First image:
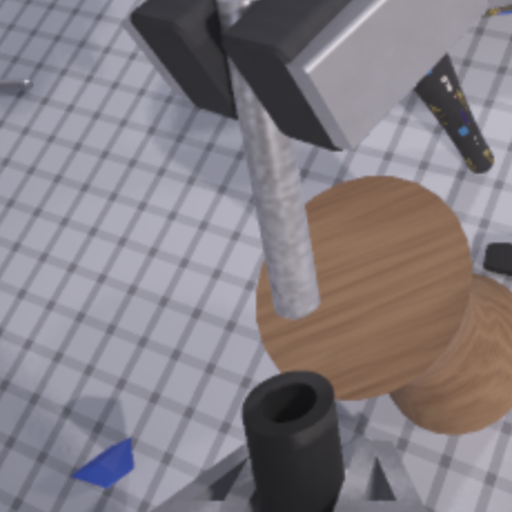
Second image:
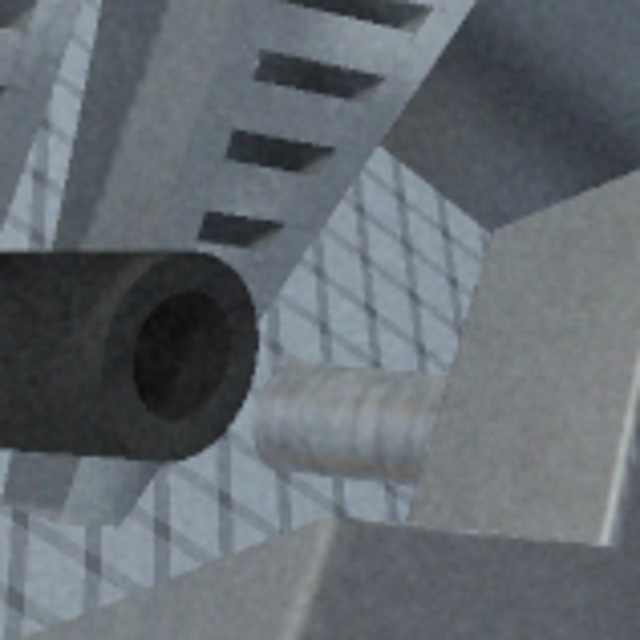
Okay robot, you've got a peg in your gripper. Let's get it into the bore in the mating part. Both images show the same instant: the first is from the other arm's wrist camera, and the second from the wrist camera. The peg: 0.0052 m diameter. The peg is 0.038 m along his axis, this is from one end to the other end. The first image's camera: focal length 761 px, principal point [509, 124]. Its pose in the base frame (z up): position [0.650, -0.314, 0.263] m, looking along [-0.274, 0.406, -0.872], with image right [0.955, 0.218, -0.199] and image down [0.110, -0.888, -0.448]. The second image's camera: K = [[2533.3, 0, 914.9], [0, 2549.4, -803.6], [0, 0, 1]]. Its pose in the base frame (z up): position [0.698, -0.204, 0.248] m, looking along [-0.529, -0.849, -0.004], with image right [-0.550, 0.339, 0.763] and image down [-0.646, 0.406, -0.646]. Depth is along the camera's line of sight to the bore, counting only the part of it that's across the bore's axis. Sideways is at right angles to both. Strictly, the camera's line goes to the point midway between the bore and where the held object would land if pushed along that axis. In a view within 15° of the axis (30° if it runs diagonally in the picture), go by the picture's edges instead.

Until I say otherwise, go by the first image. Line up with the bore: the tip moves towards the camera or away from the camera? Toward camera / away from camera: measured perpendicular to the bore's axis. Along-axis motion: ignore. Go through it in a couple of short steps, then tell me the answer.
The first image: tip at [298, 309], bore at [288, 401]
The second image: tip at [282, 415], bore at [182, 355]
Let g be the gap along the axis, d the offset away from the first image's camera, and s the offset to the right in the first image
s ≈ 2.7 mm
In the first image it looks 9.8 mm out along the axis: 0.75 g + 0.66 d - 0.01 s = 9.8
In the second image it looks 2.7 mm across the axis (down is positive): 0.96 d + 0.3 s = 2.7
Solving: g = 11.4 mm, d = 2.0 mm
=> Towards

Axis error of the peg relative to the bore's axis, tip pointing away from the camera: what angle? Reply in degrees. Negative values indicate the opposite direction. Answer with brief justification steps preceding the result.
If it were straight, the peg would be seen about 55° from end-on
It's seen about 57° from end-on
Its rear end leans 57 - 55 = 2° away from the camera, so its tip points towards the camera
=> -2

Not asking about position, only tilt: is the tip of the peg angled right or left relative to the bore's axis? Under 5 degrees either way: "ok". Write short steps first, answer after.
Tip at [298, 309]
30 mm back along its center line: [255, 63]
If it were straight, that would be at [262, 65]
The difference has a component of 7.3 px left
At about 10.34 px/mm, that's 7.3 / 10.34 = 0.7 mm
Its rear end leans asin(0.7 / 30) = 1° that way, so its tip points right
=> ok
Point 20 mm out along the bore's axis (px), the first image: [265, 259]
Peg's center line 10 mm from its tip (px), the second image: [417, 429]
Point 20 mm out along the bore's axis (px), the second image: [429, 365]
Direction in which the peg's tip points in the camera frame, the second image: [-0.82, 0.19, 0.54]
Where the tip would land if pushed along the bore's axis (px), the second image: [146, 407]
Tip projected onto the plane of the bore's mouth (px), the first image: [309, 385]

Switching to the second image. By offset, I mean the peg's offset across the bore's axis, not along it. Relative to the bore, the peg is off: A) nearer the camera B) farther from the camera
A

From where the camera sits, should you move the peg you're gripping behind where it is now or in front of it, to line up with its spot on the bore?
Behind
